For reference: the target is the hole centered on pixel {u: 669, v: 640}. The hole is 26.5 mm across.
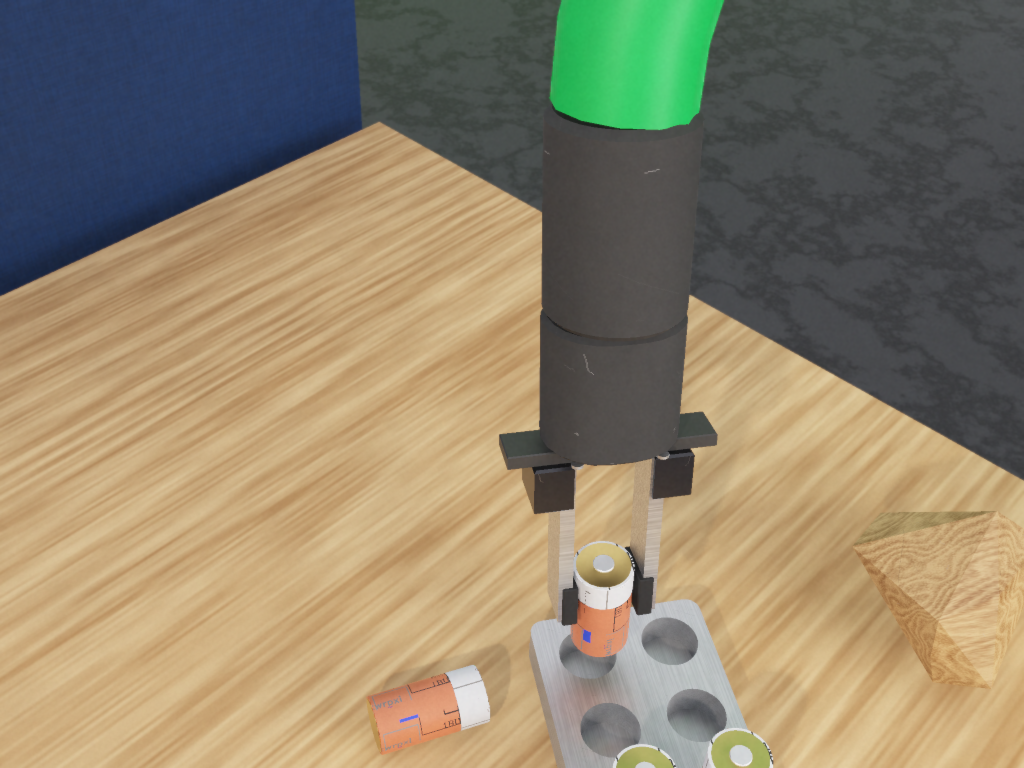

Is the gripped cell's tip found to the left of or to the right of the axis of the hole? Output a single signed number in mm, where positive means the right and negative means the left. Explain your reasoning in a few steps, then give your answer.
Bottom at x=599, y=632, hole at x=669, y=640
Gap along the axis ≈ 15.7 mm
Pushed straight in, it lands at x=596, y=653
Its miss has a component of 70.1 px to the left
Scale that way ≈ 2.18 px/mm
Offset = 70.1 / 2.18 = 32.2 mm
So: -32.2
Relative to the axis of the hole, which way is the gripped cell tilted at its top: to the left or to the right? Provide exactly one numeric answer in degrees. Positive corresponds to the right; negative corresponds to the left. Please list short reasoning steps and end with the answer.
Bottom at x=599, y=632
50 mm back along its center line: x=603, y=564
If it were straight, that would be at x=609, y=563
The difference has a component of 5.3 px to the left
At about 2.38 px/mm, that's 5.3 / 2.38 = 2.2 mm
Its top leans asin(2.2 / 50) = 3° that way, so its bottom points to the right
So: -3
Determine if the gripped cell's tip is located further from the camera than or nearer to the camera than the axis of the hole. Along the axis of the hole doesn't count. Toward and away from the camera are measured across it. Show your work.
Bottom at x=599, y=632, hole at x=669, y=640
Gap along the axis ≈ 15.7 mm
Pushed straight in, it lands at x=596, y=653
Its miss has a component of 27.4 px nearer to the camera
Scale that way ≈ 1.8 px/mm
Offset = 27.4 / 1.8 = 15.2 mm
So: Nearer
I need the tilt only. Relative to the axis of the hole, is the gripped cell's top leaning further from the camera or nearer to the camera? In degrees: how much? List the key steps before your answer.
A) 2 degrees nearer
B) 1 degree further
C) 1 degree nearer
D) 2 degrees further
If it were straight, the gripped cell would be seen about 36° from end-on
It's seen about 34° from end-on
Its top leans 36 - 34 = 2° nearer to the camera, so its bottom points further from the camera
So: A
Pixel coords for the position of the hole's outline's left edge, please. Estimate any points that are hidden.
x=641, y=634
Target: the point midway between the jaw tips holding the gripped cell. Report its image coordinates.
x=600, y=602
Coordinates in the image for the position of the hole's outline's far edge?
x=673, y=618
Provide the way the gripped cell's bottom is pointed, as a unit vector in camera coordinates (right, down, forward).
[0.01, 0.73, 0.69]
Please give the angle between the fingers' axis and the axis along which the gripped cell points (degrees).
12
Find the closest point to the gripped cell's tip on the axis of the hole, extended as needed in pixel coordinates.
x=674, y=620
